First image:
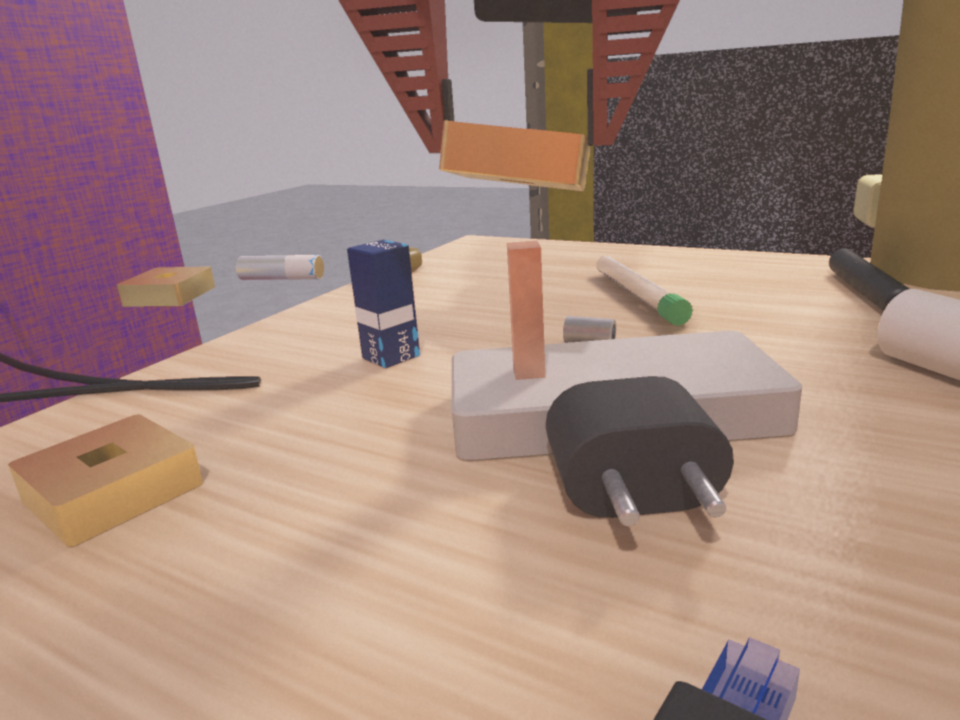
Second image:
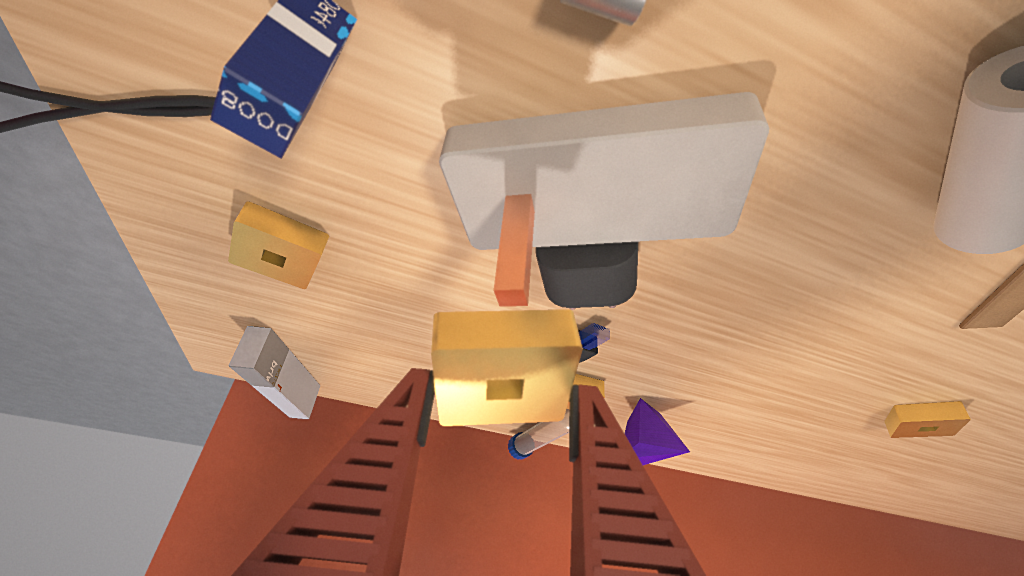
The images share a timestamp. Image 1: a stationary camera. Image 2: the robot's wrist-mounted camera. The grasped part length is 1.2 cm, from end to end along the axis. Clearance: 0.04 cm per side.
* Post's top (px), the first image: (523, 244)
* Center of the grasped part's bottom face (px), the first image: (516, 181)
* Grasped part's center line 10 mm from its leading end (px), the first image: (521, 144)
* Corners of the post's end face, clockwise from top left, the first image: (506, 242), (537, 240), (541, 247), (509, 249)
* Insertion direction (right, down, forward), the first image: [0.07, 0.93, 0.37]
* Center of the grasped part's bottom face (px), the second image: (502, 353)
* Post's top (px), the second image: (511, 298)
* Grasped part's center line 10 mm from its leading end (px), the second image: (504, 382)
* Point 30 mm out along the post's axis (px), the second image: (502, 390)
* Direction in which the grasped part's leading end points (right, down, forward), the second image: [-0.07, -0.71, 0.70]
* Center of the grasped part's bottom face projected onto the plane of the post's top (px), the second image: (507, 299)
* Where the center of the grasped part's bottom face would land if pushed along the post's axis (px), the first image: (519, 245)
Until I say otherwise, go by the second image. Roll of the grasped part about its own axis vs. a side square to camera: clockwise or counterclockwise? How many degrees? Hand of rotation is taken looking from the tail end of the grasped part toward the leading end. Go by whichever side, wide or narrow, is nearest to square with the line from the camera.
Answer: 5° clockwise
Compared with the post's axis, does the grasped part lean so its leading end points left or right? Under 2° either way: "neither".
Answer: Left
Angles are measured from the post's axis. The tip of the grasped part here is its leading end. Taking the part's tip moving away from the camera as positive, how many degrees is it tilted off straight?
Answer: 11°
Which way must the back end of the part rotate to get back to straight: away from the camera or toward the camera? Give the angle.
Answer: Away from the camera, 11°
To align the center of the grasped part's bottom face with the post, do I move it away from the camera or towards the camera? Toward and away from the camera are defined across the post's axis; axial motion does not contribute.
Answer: Towards
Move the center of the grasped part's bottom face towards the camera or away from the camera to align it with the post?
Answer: Towards
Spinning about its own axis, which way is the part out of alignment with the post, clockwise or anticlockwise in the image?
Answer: It's out clockwise.
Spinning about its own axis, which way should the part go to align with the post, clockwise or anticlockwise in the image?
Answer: It should go anticlockwise.
